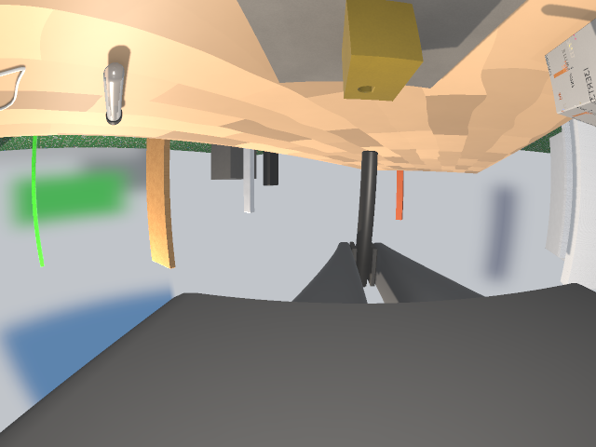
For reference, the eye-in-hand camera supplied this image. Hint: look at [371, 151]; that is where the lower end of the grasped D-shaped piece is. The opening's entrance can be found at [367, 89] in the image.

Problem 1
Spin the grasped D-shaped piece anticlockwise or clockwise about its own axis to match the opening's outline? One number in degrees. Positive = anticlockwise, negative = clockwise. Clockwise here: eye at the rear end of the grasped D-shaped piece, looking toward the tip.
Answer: 0
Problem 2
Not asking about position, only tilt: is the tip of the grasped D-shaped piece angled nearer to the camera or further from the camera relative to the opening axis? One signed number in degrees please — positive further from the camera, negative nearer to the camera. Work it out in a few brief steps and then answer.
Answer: If it were straight, the grasped D-shaped piece would be seen about 82° from end-on
It's seen about 83° from end-on
Its rear end leans 83 - 82 = 1° further from the camera, so its tip points nearer to the camera
=> -1
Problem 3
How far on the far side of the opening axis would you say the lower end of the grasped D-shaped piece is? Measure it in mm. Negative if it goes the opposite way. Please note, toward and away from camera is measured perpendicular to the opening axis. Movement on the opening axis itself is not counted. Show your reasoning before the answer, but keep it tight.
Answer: Tip at [371, 151], opening at [367, 89]
Gap along the axis ≈ 31.1 mm
Pushed straight in, it lands at [368, 88]
Its miss has a component of 1.1 px nearer to the camera
Scale that way ≈ 0.75 px/mm
Offset = 1.1 / 0.75 = 1.5 mm
=> -1.5
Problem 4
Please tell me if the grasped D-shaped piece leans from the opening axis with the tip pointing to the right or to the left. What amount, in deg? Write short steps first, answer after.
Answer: Tip at [371, 151]
50 mm back along its center line: [363, 257]
If it were straight, that would be at [368, 258]
The difference has a component of 4.9 px to the left
At about 2.07 px/mm, that's 4.9 / 2.07 = 2.4 mm
Its rear end leans asin(2.4 / 50) = 3° that way, so its tip points to the right
=> 3 deg right
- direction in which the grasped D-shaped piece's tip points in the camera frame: [0.04, -0.98, -0.18]
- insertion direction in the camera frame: [0.00, -0.99, -0.15]
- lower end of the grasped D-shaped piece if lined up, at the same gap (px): [369, 152]
